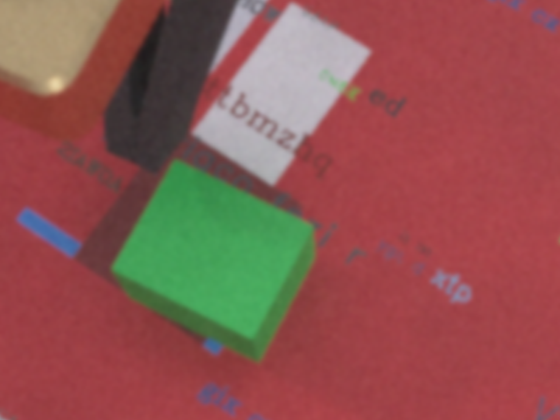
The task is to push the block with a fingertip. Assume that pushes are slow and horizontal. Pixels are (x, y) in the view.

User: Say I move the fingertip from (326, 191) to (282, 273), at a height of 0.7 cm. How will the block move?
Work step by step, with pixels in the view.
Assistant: In the view, it goes mostly down.
The center of mass is at (218, 263). Projected to the push's height, it's at (220, 271).
The push's line passes right of the center of mass.
Pushing down, right of the center of mass, turns it clockwise.
Answer: It slides, and turns clockwise by about 25° (seen from above).
